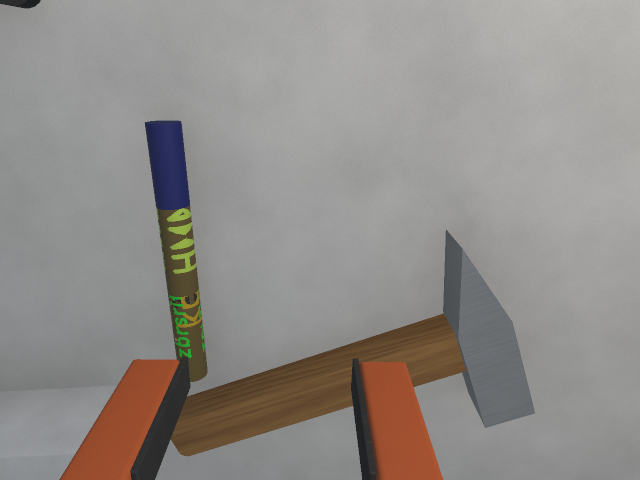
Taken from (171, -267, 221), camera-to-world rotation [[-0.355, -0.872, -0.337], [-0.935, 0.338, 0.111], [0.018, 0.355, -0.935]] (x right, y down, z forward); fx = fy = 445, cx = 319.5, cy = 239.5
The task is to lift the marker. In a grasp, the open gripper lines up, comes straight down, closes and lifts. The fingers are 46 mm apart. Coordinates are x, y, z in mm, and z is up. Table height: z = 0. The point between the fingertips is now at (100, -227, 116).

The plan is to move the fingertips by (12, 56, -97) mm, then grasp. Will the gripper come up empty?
Yes.

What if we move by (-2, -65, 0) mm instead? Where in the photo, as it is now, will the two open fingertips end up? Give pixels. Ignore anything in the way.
(412, 304) and (580, 306)

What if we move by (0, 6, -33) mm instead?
(198, 317) and (328, 319)

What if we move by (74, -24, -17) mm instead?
(159, 79) and (338, 84)

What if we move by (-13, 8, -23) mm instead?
(202, 364) and (336, 365)

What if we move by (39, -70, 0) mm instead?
(380, 154) and (572, 158)

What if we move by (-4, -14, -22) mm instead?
(250, 324) and (390, 326)

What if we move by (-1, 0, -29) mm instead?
(211, 319) and (345, 321)

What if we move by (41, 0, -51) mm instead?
(174, 194) and (302, 197)
